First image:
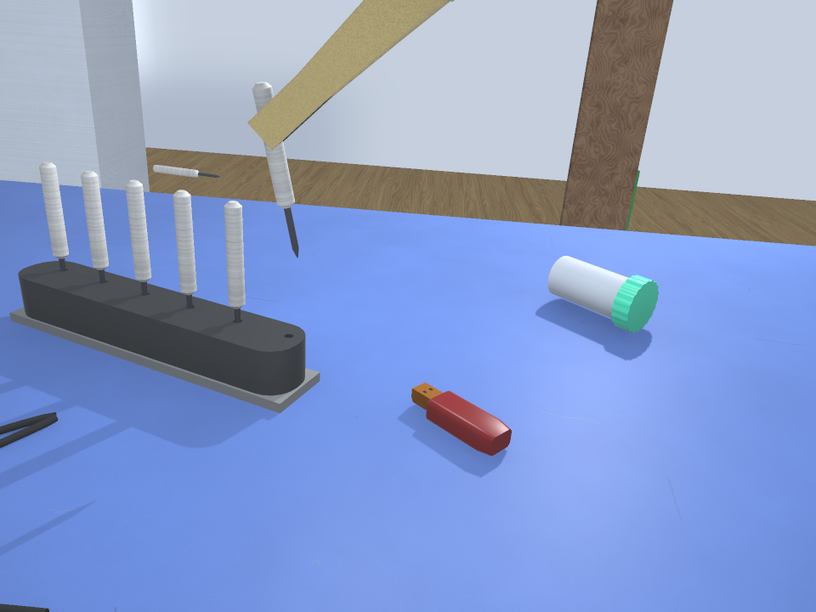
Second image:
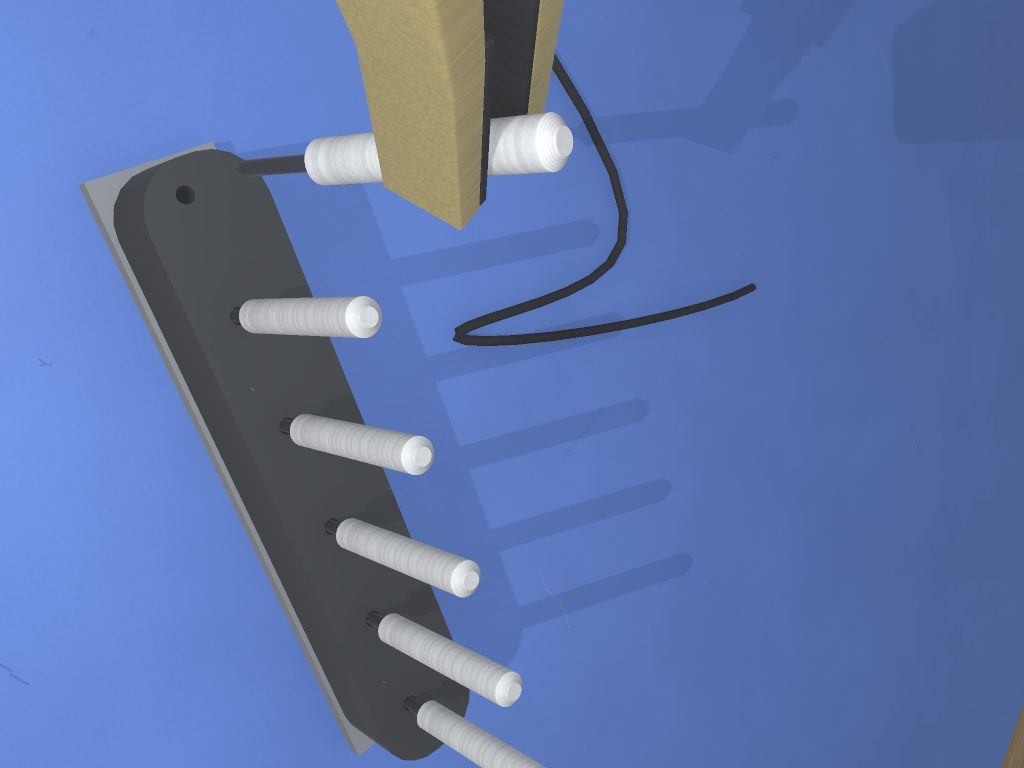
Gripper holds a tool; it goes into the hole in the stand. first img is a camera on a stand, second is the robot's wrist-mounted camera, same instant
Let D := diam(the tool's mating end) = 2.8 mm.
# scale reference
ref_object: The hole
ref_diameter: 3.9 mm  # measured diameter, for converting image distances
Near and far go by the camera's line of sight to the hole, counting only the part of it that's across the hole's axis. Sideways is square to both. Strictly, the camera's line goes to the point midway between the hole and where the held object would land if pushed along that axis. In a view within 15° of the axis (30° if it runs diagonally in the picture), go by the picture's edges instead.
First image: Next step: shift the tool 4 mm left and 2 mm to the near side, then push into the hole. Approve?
Not yet. Swing the tool's rear end 11° right and 3° to the far side, pivoting on its tip. Then make that move, and guide it straight in.
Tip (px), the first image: (297, 257)
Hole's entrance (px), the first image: (288, 335)
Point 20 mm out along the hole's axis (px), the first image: (288, 292)
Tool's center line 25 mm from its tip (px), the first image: (285, 199)
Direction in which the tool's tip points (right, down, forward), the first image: [0.11, 0.87, 0.48]
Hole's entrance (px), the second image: (185, 194)
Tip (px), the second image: (233, 169)
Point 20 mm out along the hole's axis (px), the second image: (224, 183)
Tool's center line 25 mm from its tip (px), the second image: (329, 161)
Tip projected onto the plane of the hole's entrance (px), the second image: (165, 191)
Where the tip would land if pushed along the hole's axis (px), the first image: (297, 333)
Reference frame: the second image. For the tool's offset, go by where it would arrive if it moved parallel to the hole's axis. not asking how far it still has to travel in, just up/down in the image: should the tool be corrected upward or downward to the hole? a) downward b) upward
a
